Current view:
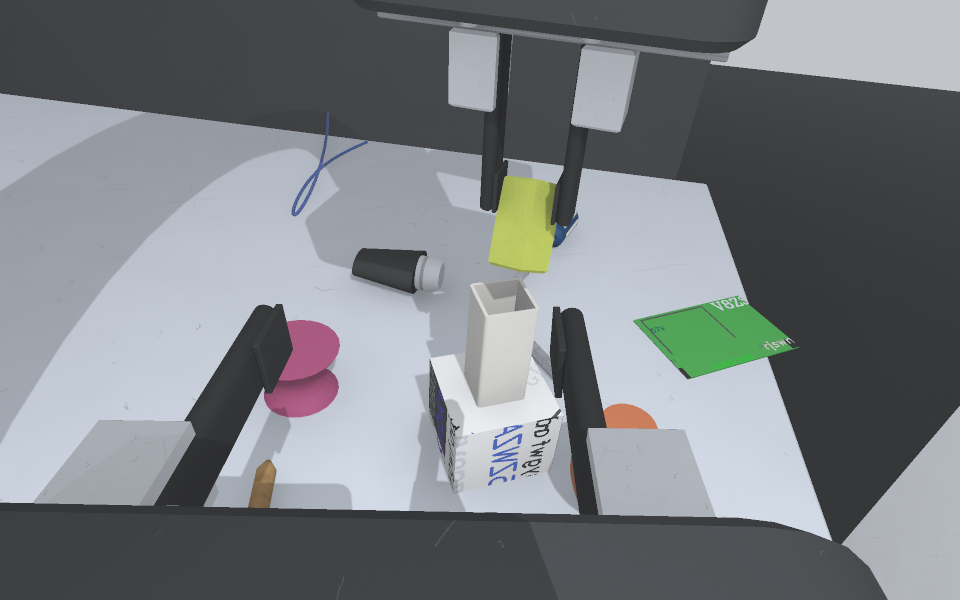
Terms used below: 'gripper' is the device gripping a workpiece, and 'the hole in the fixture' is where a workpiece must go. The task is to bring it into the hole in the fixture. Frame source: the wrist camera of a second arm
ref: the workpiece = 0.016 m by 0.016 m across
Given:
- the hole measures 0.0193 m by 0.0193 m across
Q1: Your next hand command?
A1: Swing the workpiece's top 3° left and 29° closer to the camera, pivoting on its tip. Roll it 26° clockwise, as seen from its top. Move the workpiece 3.8 mm left and 2.3 mm farther from the camera. Then push it straight in.
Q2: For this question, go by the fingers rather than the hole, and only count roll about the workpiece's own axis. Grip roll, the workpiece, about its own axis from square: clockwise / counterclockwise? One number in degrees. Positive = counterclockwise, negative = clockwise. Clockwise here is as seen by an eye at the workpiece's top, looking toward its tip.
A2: -29
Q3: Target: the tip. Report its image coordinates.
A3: (517, 269)
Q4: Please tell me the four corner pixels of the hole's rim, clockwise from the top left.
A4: (473, 285), (518, 279), (535, 308), (488, 315)
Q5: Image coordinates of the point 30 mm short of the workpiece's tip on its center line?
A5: (532, 188)
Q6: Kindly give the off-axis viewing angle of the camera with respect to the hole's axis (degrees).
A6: 53°
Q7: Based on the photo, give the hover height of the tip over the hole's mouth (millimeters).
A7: 15.3 mm
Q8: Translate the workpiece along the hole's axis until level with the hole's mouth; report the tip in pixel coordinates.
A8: (513, 301)
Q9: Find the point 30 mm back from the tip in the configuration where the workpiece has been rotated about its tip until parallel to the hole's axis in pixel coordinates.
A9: (526, 196)
